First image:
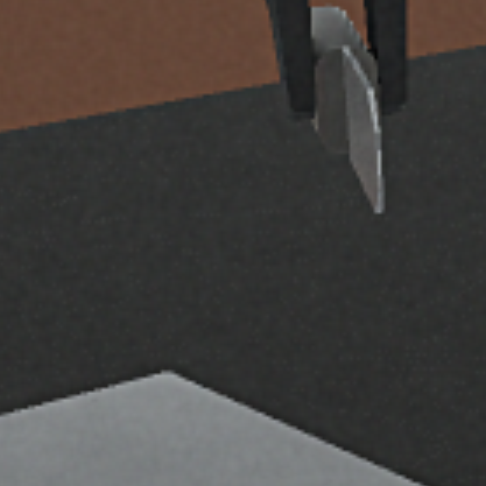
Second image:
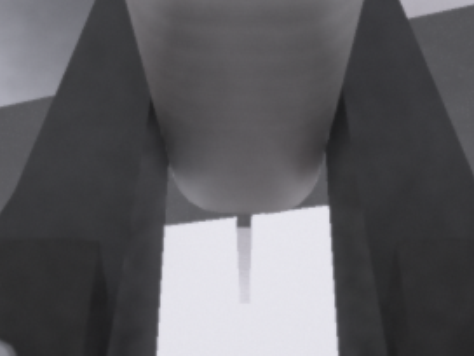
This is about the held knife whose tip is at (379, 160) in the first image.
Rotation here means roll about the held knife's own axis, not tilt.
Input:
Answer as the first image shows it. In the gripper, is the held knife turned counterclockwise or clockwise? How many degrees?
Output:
counterclockwise, 2°
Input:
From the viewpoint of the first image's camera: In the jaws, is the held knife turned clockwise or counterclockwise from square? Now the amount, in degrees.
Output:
counterclockwise, 2°
